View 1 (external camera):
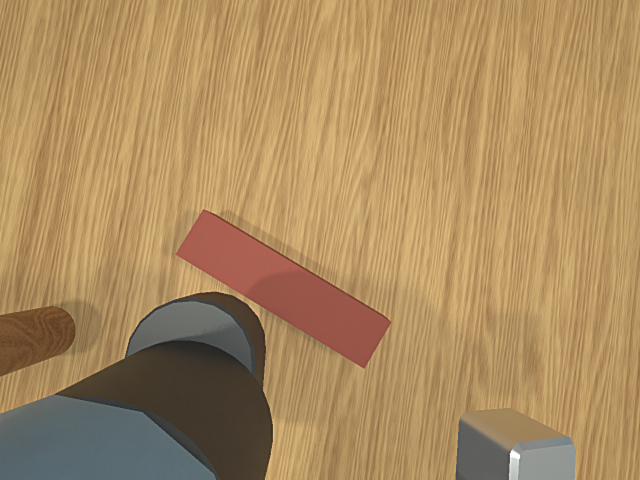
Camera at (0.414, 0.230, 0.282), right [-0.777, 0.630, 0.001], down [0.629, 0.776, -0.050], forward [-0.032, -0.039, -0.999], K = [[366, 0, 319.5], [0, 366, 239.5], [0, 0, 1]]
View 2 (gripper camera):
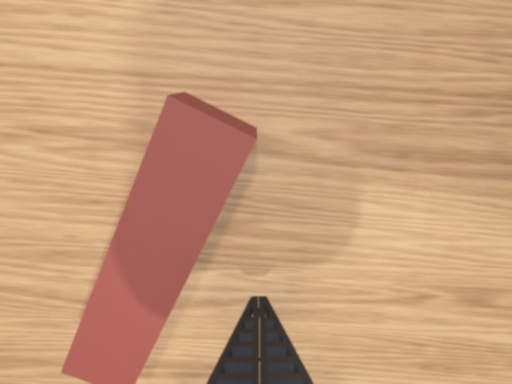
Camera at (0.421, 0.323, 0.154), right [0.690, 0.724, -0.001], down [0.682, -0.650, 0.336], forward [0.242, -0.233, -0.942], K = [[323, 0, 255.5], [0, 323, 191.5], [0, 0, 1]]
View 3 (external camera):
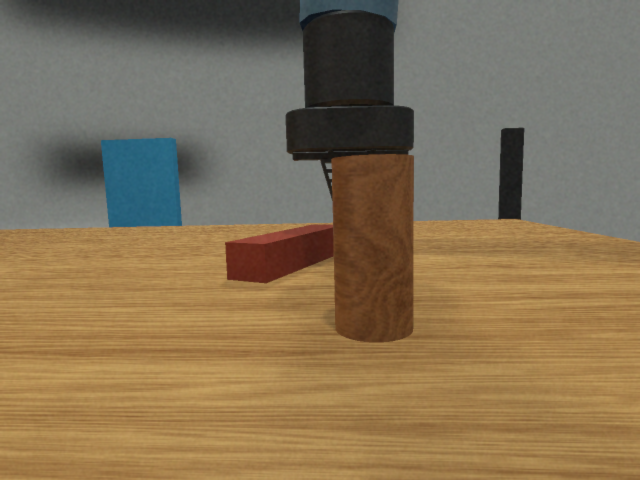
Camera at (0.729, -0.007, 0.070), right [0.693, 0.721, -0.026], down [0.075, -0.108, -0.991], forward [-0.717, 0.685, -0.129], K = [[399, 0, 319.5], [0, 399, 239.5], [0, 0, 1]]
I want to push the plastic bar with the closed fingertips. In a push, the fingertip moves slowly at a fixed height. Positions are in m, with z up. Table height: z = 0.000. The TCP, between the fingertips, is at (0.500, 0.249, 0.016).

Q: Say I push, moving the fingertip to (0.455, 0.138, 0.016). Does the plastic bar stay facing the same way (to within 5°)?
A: No.

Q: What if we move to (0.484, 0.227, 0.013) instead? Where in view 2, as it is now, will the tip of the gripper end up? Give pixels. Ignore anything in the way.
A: (207, 302)
